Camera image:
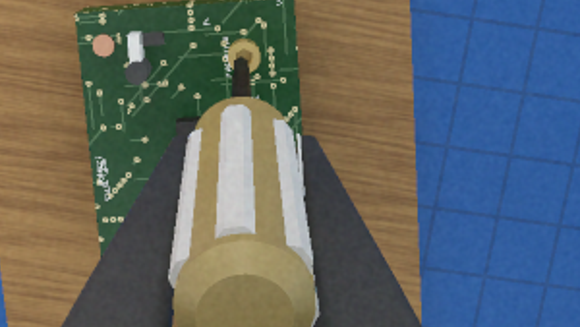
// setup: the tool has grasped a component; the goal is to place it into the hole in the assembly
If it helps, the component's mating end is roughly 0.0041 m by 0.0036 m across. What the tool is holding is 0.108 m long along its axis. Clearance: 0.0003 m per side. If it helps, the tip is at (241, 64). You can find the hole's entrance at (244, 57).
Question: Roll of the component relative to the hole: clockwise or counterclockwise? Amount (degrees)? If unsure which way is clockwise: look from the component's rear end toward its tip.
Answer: Can't tell exactly from this view: somewhere between 26 degrees clockwise and 2 degrees counterclockwise. A closer look or another angle would help.
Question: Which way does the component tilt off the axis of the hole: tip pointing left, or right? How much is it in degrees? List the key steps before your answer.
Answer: Tip at (241, 64)
50 mm back along its center line: (242, 143)
If it were straight, that would be at (240, 107)
The difference has a component of 1.4 px right
At about 5.4 px/mm, that's 1.4 / 5.4 = 0.3 mm
Its rear end leans asin(0.3 / 50) = 0° that way
Answer: 0 degrees
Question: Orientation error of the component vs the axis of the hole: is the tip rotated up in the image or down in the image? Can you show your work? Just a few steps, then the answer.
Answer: Tip at (241, 64)
50 mm back along its center line: (242, 143)
If it were straight, that would be at (240, 107)
The difference has a component of 36.6 px down in the image
At about 5.27 px/mm, that's 36.6 / 5.27 = 6.9 mm
Its rear end leans asin(6.9 / 50) = 8° that way, so its tip points up in the image
Answer: Up
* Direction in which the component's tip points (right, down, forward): [-0.02, -0.33, 0.95]
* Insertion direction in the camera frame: [-0.01, -0.19, 0.98]
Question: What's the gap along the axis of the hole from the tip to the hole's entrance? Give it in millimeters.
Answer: Hard to tell from nearly end-on: about 0 to 14 mm. A side view would help.
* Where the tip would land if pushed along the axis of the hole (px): (241, 58)
